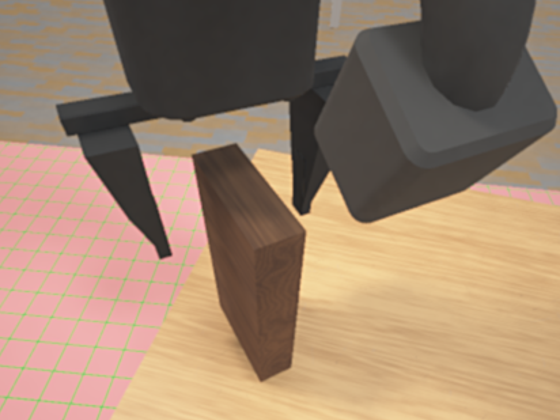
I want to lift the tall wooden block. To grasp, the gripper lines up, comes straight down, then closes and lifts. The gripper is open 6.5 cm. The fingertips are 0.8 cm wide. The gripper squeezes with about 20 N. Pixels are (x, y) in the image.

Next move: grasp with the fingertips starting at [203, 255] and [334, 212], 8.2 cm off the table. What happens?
It's held firmly, and lifts cleanly.
